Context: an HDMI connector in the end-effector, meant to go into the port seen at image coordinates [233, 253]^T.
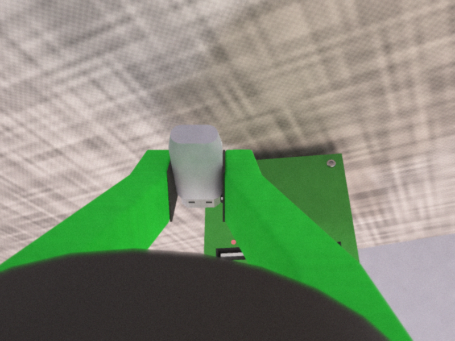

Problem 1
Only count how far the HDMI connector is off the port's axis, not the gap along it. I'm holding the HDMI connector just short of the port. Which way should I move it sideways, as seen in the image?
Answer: Right.
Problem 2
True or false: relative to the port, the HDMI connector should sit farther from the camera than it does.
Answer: False
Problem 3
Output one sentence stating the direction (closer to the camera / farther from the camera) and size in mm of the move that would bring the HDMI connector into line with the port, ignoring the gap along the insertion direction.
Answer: Move it 8.8 mm closer to the camera.
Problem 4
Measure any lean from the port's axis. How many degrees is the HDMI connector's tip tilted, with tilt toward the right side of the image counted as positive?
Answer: -7.5°
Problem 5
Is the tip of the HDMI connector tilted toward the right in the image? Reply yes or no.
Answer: no
